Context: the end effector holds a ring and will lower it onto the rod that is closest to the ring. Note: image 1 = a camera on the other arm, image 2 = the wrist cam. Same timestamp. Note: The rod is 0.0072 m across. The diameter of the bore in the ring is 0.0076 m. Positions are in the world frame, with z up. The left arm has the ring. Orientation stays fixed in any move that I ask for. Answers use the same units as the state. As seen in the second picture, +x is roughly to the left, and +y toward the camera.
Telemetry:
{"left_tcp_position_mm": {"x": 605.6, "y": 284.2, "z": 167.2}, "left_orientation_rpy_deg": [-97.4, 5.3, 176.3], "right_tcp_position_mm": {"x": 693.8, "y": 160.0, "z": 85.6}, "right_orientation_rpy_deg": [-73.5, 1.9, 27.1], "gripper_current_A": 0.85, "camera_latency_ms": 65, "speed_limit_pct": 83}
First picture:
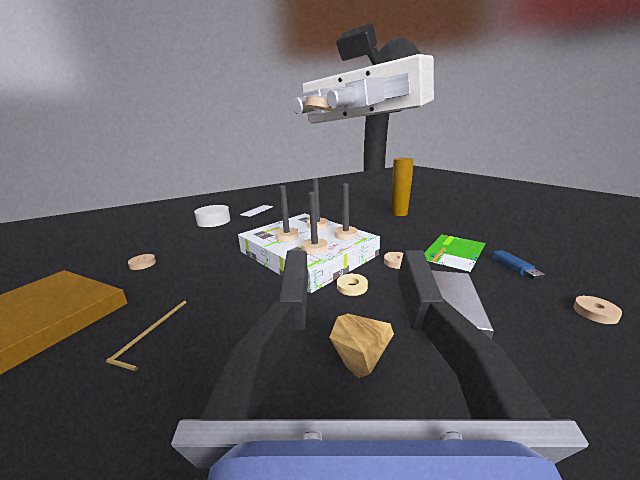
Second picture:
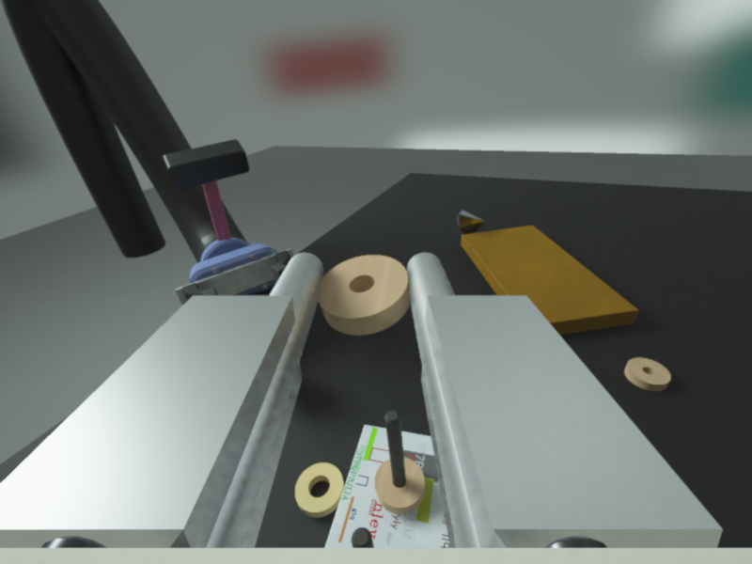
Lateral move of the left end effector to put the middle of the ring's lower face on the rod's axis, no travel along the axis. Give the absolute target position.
{"x": 601.5, "y": 269.2, "z": 167.2}

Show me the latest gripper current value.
0.85 A
